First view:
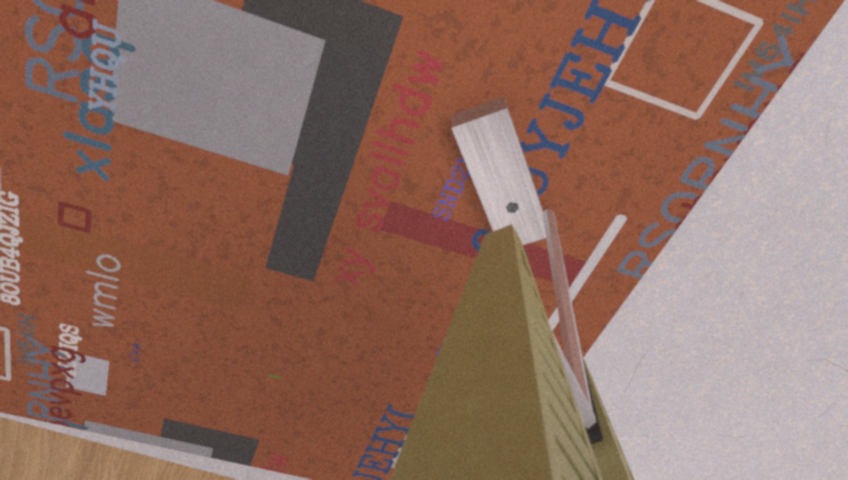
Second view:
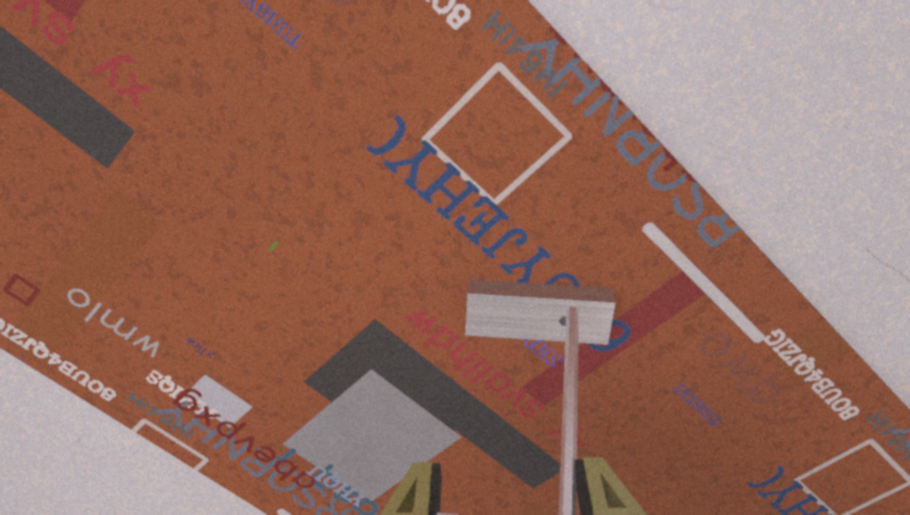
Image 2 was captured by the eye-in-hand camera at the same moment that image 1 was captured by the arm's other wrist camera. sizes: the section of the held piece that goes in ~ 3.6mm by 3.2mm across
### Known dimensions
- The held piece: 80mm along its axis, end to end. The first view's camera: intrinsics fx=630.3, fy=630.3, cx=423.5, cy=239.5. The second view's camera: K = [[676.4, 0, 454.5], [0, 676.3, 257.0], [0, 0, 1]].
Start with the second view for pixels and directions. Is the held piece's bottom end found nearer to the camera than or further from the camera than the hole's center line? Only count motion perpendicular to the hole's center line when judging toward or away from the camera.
nearer

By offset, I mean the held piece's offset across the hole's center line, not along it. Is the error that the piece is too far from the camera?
No

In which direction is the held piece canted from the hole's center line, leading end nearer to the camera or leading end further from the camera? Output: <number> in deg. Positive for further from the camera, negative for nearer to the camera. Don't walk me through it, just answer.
-1

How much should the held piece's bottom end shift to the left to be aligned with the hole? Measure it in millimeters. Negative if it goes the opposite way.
2.7

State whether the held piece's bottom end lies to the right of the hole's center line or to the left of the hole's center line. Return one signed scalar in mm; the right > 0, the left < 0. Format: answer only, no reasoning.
2.7

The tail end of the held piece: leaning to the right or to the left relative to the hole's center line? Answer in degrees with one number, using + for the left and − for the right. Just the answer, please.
6
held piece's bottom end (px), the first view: (548, 213)
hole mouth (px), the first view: (512, 207)
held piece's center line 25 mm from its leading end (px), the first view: (556, 259)
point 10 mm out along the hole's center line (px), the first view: (515, 225)
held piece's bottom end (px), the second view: (572, 310)
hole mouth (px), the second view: (565, 321)
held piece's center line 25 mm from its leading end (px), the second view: (571, 364)
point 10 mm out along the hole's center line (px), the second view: (567, 339)
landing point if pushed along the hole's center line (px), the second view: (570, 295)
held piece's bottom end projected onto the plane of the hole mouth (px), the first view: (544, 198)

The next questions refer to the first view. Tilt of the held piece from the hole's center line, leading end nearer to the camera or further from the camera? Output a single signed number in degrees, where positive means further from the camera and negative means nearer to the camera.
5
